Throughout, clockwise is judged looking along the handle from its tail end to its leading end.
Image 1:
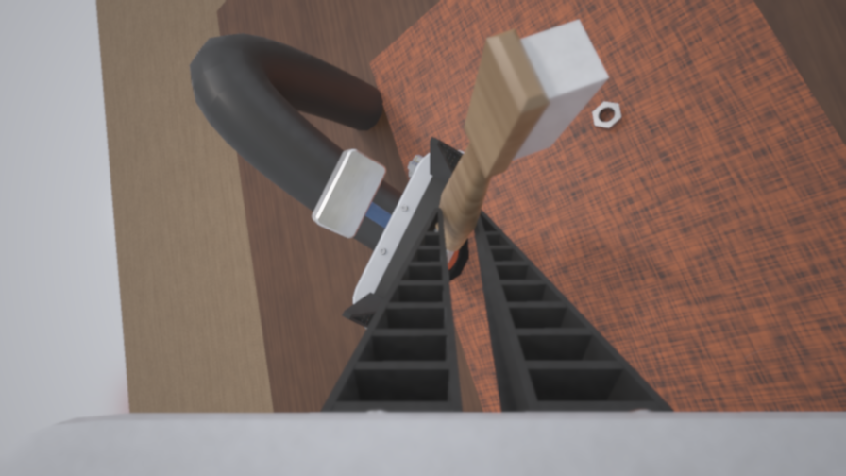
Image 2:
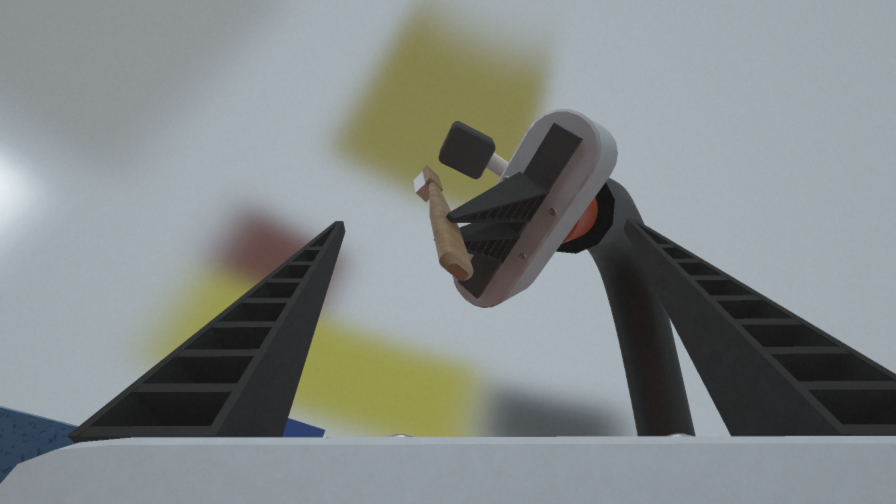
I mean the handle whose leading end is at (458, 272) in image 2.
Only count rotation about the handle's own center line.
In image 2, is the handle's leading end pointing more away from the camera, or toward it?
toward
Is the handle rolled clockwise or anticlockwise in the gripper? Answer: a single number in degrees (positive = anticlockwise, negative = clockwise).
+20
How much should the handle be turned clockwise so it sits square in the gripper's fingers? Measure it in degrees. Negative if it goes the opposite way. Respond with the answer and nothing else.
+20
